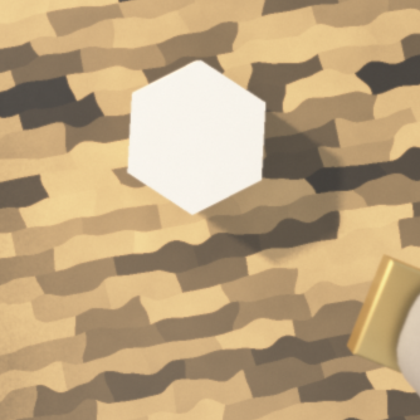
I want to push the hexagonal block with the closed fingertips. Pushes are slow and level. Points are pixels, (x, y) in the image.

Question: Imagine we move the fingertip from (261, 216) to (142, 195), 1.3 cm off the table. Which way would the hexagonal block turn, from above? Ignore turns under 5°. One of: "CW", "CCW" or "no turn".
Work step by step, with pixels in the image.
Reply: In the image, it goes mostly left.
The center of mass is at (193, 134).
The push's line passes below the center of mass.
Pushing left, below the center of mass, turns it clockwise.
Answer: CW
